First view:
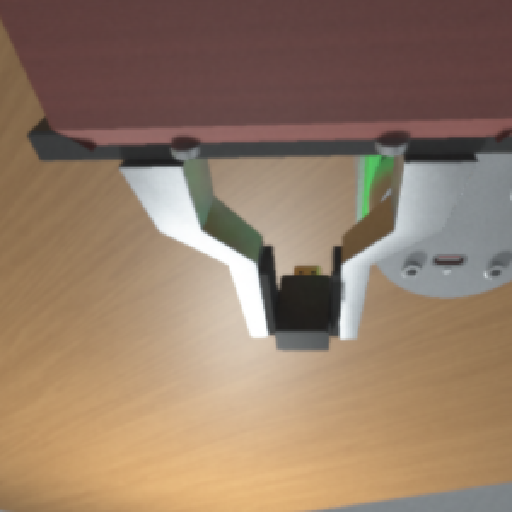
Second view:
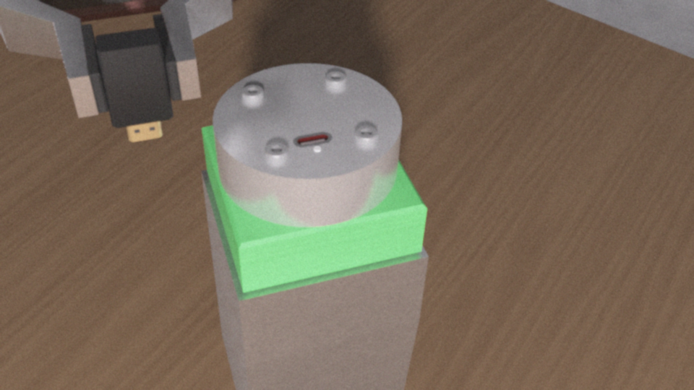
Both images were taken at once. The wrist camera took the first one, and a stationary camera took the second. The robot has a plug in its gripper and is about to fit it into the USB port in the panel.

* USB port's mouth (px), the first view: [448, 260]
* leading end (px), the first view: [307, 268]
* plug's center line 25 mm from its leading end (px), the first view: [302, 332]
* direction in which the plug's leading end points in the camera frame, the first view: [0.08, -0.75, 0.66]
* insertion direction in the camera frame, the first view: [0.08, -0.75, 0.66]
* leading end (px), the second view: [145, 137]
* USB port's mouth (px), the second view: [312, 139]
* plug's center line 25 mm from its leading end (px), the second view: [130, 51]
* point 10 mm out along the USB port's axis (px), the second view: [312, 109]
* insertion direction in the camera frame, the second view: [-0.03, 0.73, 0.68]
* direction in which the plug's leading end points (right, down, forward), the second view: [-0.03, 0.73, 0.68]
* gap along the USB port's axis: 7.8 mm
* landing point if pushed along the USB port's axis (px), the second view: [150, 161]
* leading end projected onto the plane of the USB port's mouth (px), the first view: [309, 251]
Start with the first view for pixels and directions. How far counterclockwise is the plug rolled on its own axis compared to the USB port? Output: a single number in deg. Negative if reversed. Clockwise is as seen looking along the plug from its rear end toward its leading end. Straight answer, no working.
0
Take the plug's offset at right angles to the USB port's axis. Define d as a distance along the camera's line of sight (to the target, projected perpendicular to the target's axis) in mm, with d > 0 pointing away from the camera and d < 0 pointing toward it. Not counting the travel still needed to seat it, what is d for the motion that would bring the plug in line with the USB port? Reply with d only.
9.1
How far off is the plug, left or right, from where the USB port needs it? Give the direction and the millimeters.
41.6 mm left
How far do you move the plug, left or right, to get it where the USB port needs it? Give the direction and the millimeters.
41.6 mm right
